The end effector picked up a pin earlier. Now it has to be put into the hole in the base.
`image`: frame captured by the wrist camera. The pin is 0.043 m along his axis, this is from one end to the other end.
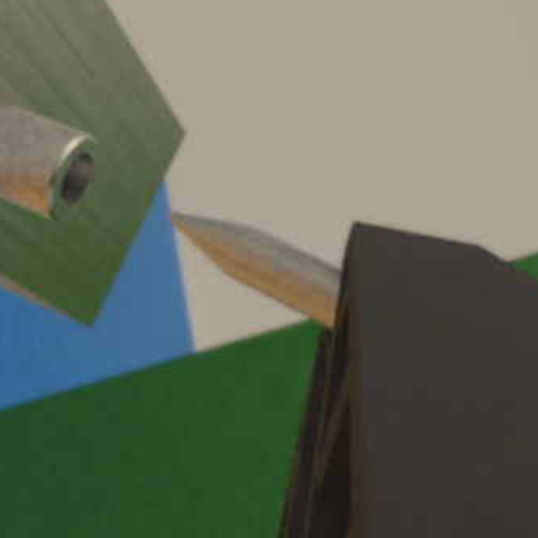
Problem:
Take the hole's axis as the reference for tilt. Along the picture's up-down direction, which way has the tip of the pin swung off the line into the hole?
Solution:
Upward
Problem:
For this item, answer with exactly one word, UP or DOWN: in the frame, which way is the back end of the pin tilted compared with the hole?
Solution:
DOWN
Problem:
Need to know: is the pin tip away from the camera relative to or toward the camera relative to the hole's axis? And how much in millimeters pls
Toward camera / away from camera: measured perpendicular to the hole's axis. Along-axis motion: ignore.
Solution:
away, 0.1 mm
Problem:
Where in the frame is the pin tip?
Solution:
(168, 215)
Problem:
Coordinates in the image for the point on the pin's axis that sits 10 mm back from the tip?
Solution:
(257, 259)
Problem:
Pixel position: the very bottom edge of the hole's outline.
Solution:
(66, 205)
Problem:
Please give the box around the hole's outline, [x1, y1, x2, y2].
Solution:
[60, 152, 92, 205]
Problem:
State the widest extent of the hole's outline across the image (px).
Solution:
56 px
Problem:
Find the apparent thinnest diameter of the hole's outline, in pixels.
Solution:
25 px
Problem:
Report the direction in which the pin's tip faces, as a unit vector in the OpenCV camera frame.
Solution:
[-0.86, -0.42, 0.28]
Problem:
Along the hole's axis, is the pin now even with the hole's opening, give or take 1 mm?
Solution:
no
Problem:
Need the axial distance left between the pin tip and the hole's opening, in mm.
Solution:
10.7 mm
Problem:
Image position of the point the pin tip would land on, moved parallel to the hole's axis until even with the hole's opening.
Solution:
(77, 178)
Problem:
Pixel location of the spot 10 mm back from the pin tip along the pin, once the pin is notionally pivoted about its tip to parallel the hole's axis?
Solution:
(260, 251)
